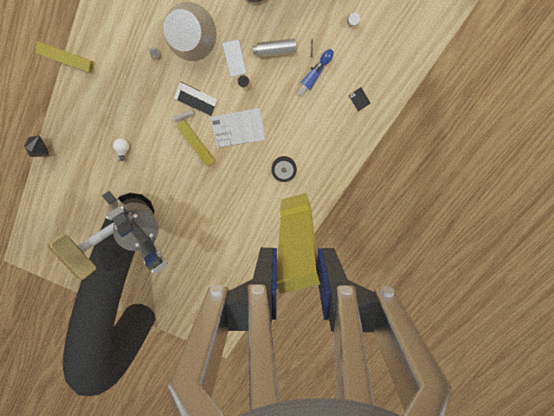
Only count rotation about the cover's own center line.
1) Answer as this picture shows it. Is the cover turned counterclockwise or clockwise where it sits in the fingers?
counterclockwise
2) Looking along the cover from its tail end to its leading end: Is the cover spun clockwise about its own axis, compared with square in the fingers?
no
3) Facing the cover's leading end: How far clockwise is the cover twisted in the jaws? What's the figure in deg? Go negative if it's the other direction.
18
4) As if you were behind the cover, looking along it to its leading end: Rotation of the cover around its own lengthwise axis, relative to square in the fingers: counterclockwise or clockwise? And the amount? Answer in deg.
counterclockwise, 18 deg
